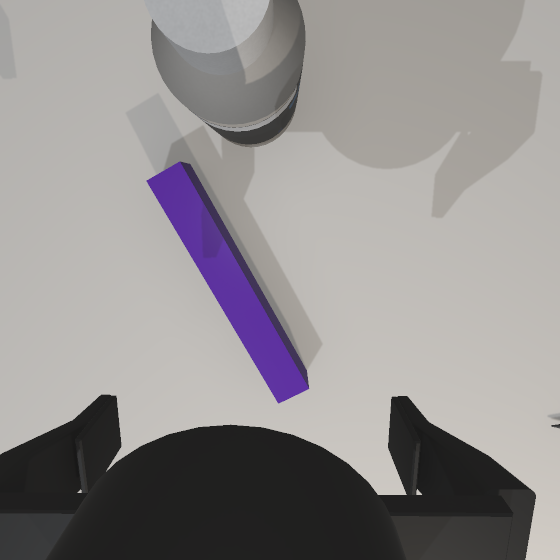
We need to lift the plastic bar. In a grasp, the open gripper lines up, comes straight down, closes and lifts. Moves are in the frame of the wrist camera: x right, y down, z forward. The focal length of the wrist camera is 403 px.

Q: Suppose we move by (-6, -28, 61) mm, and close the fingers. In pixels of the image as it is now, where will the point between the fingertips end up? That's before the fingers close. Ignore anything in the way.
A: (250, 321)

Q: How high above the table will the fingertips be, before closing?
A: 24 mm

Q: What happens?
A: The fingers miss it, and close on air.
